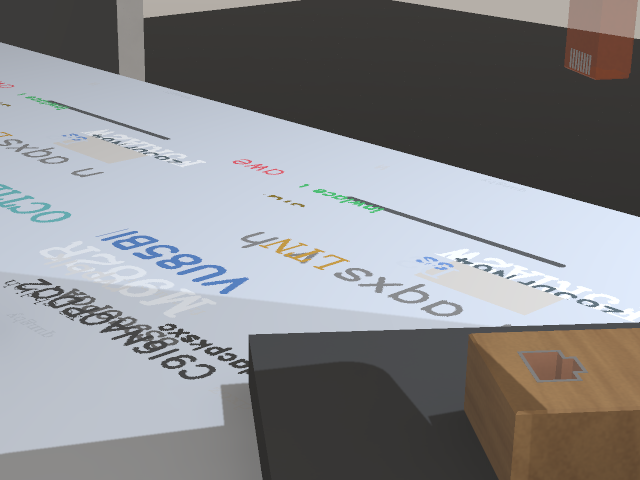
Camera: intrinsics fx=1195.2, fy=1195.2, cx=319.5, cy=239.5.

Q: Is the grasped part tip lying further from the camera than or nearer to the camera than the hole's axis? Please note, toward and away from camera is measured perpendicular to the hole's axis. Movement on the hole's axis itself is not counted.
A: Further
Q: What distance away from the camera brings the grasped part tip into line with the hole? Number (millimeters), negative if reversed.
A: -2.8
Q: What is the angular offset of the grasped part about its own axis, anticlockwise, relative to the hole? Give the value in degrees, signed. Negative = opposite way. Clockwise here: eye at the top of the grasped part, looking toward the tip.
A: 9.5
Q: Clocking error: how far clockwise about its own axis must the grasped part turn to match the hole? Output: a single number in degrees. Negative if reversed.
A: 9.5
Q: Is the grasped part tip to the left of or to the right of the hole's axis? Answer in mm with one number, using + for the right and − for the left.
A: 3.5
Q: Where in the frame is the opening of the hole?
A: (548, 365)
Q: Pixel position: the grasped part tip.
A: (595, 73)
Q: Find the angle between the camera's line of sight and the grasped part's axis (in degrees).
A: 79.2 degrees
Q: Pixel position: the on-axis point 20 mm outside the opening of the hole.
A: (557, 269)
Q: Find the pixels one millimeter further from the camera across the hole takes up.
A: 2.2
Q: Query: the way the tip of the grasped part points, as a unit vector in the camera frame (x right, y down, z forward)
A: [-0.02, 0.94, 0.33]
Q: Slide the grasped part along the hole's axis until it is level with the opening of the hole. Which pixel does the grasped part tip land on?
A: (567, 361)
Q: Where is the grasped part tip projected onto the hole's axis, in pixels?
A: (575, 74)
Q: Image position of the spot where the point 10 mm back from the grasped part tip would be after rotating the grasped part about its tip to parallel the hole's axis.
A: (601, 17)
